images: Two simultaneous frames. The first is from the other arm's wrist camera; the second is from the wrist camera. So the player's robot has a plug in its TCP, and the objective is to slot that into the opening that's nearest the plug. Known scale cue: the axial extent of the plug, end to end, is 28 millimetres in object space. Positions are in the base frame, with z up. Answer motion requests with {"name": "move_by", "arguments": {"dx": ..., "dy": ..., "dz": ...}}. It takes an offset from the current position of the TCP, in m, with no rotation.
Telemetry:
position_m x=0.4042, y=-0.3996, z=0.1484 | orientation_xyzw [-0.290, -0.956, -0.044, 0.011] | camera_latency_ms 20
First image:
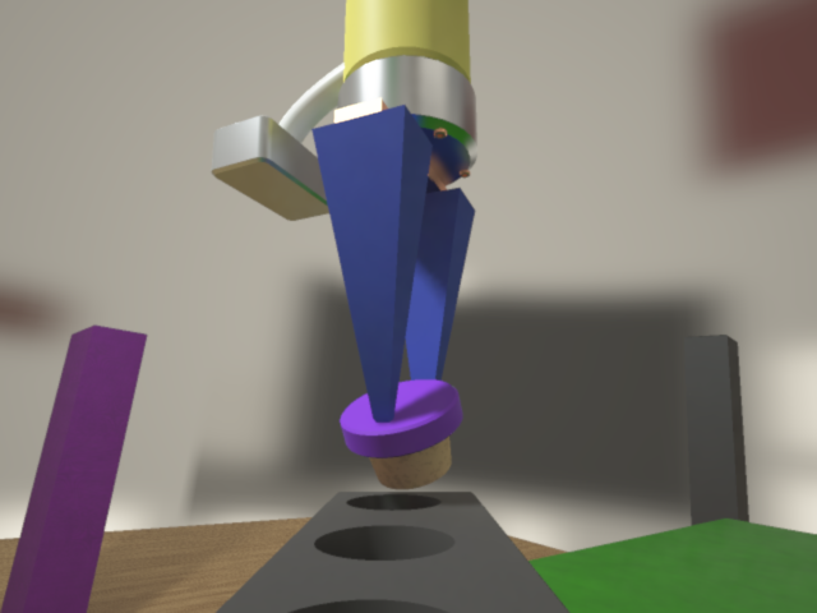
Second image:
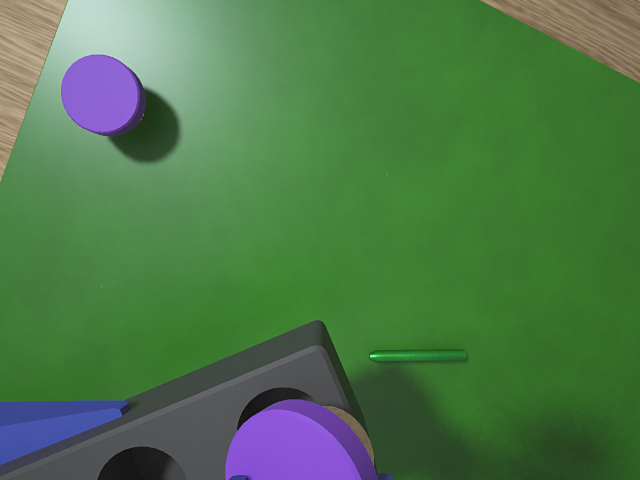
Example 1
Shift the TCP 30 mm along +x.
{"name": "move_by", "arguments": {"dx": 0.0300, "dy": 0.0000, "dz": 0.0000}}
